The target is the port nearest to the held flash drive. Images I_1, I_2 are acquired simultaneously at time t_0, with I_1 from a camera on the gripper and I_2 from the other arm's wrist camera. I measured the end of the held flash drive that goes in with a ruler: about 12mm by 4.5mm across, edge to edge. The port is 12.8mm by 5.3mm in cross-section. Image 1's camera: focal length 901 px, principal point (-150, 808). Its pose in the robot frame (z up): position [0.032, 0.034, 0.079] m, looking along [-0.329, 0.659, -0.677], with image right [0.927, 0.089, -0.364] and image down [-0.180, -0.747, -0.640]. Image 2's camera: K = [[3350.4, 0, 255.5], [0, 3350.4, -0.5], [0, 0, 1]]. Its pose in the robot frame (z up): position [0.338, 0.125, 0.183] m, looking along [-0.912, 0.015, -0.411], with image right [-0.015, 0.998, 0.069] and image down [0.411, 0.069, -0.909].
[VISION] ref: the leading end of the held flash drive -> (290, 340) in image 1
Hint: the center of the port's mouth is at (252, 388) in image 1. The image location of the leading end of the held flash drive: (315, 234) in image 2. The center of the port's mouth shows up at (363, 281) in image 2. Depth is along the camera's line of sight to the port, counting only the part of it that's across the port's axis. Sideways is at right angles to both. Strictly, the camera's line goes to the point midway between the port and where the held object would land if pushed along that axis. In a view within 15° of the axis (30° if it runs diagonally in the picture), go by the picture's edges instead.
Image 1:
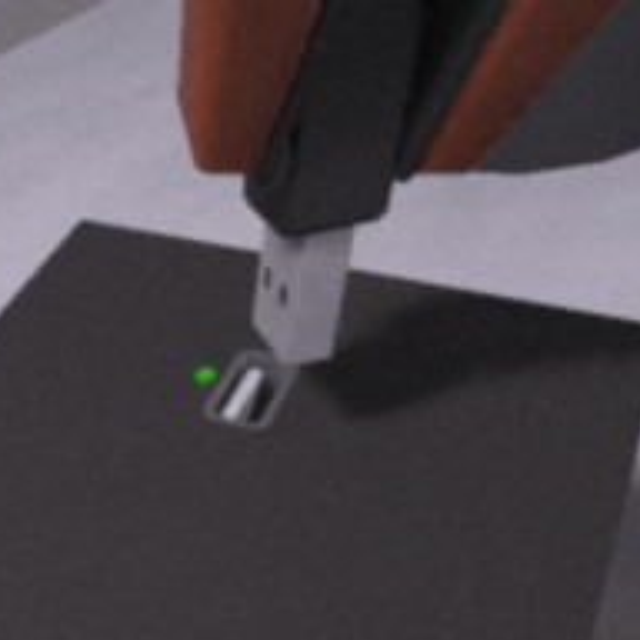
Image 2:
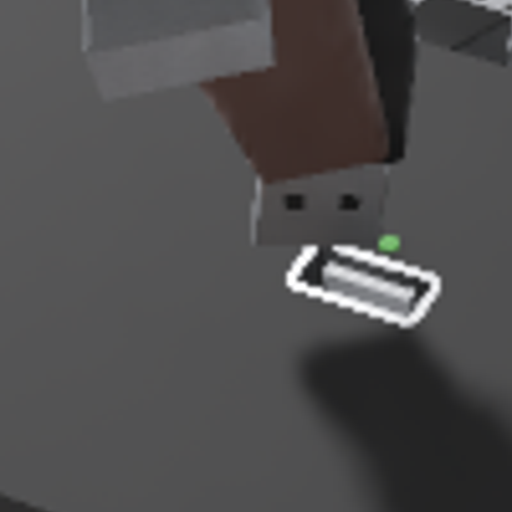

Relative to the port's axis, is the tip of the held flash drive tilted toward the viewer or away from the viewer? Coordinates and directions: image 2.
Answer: Toward
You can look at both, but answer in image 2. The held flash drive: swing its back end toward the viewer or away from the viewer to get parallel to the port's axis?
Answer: Toward
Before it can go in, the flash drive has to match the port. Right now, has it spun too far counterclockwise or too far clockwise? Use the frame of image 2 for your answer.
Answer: counterclockwise
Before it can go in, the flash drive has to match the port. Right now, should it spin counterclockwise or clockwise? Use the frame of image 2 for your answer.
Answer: clockwise
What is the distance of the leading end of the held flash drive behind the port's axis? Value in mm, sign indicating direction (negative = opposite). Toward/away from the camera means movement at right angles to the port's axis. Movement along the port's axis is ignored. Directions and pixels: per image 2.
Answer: -0.5
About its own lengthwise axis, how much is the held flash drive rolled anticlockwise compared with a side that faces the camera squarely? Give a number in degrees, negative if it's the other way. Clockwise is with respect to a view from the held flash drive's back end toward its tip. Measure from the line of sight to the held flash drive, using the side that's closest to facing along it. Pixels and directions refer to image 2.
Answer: 7
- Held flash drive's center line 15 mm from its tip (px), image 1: (315, 172)
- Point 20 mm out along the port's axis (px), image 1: (312, 194)
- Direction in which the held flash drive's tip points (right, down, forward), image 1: [0.19, 0.67, 0.72]
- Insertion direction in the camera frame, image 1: [0.09, 0.54, 0.84]
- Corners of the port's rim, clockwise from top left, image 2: (319, 245), (434, 282), (409, 319), (294, 281)
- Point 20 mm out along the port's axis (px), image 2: (348, 134)
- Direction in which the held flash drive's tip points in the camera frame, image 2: [-0.08, 0.82, 0.57]
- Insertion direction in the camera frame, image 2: [0.10, 0.75, 0.66]
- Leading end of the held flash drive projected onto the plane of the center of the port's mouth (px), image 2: (322, 290)
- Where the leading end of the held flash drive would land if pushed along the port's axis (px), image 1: (267, 409)
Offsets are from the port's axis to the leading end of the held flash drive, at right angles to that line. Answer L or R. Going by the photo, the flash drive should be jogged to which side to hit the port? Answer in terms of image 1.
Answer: L
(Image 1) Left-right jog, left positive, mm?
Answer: 2.2 mm
